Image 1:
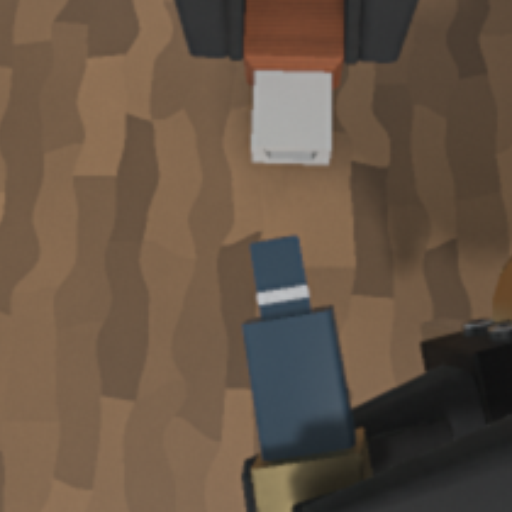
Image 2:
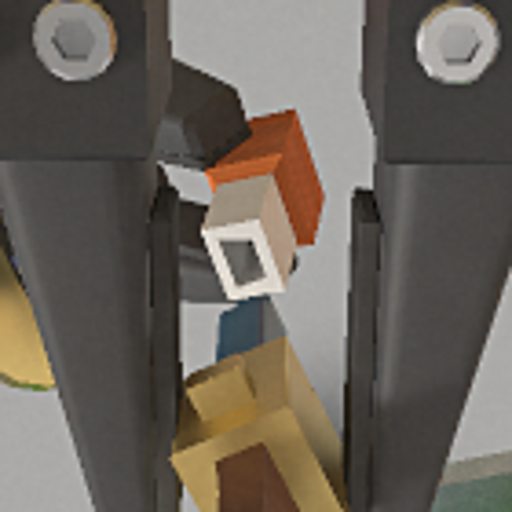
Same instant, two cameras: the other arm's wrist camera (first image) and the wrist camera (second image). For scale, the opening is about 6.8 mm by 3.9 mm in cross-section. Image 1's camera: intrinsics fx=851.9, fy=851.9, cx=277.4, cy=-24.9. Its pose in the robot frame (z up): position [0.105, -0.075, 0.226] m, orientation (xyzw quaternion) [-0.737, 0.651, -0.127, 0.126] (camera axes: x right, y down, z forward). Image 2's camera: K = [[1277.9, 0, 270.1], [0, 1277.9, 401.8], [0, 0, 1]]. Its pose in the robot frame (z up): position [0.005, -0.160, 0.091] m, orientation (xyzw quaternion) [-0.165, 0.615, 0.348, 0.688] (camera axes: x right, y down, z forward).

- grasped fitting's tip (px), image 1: (275, 238)
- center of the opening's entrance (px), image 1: (290, 155)
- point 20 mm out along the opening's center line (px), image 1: (286, 326)
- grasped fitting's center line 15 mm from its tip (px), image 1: (296, 368)
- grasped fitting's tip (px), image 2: (263, 317)
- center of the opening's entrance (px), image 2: (243, 261)
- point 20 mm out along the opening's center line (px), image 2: (210, 371)
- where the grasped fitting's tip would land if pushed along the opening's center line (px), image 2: (276, 267)
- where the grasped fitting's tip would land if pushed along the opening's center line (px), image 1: (278, 163)
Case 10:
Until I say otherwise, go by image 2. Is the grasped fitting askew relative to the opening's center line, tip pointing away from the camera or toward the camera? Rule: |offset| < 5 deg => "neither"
away
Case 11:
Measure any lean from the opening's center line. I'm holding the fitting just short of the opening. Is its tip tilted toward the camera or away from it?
Away from the camera.
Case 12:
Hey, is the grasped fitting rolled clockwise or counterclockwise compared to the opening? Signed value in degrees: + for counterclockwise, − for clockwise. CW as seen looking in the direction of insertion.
+8.3
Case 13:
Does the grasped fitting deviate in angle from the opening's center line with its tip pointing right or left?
left
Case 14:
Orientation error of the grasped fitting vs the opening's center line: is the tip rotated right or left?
left
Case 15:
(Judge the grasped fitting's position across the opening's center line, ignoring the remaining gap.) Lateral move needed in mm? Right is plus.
-3.8 mm
